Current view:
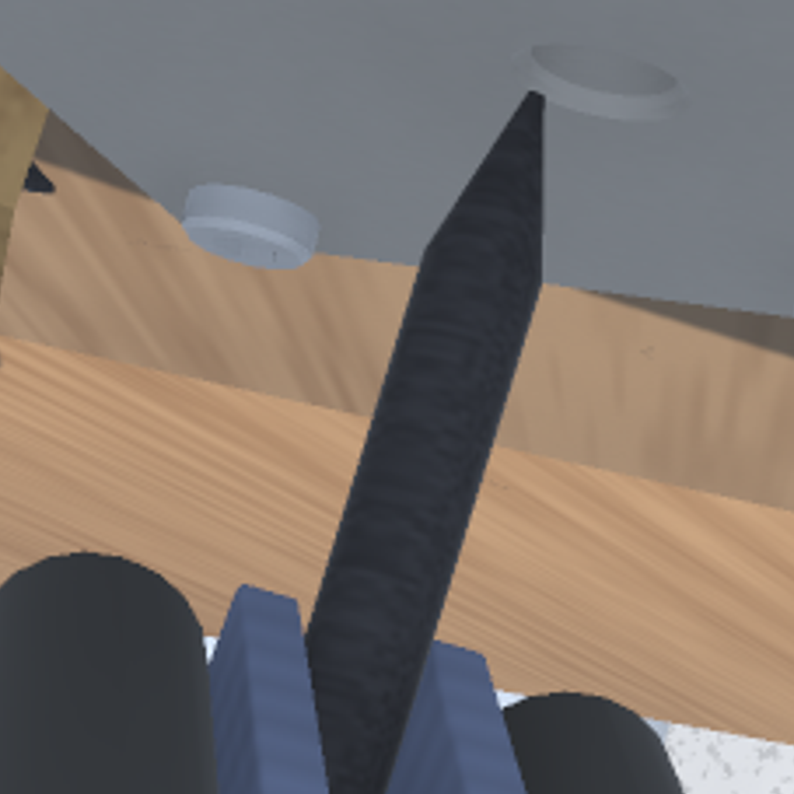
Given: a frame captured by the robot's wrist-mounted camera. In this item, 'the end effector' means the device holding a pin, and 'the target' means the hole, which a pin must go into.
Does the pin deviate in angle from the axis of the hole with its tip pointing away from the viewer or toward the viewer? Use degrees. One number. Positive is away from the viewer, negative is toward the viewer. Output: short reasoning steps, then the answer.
If it were straight, the pin would be seen about 71° from end-on
It's seen about 68° from end-on
Its back end leans 71 - 68 = 3° toward the viewer, so its tip points away from the viewer
Answer: +3
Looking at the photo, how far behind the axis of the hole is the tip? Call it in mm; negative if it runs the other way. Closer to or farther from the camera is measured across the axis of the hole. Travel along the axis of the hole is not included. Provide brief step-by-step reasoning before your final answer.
Tip at (536, 95), hole at (599, 83)
Gap along the axis ≈ 0.2 mm
Pushed straight in, it lands at (537, 90)
Its miss has a component of 21.2 px away from the viewer
Scale that way ≈ 9.92 px/mm
Offset = 21.2 / 9.92 = 2.1 mm
Answer: +2.1
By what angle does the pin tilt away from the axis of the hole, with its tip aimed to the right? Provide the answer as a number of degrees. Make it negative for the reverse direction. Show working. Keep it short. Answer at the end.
Tip at (536, 95)
20 mm back along its center line: (373, 624)
If it were straight, that would be at (390, 633)
The difference has a component of 19.0 px to the left
At about 28.11 px/mm, that's 19.0 / 28.11 = 0.7 mm
Its back end leans asin(0.7 / 20) = 2° that way, so its tip points to the right
Answer: +2
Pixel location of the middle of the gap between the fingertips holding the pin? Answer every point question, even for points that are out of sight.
(306, 755)
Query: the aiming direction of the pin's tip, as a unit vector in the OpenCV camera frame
[0.30, -0.95, 0.05]
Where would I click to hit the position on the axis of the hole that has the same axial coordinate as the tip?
(597, 88)
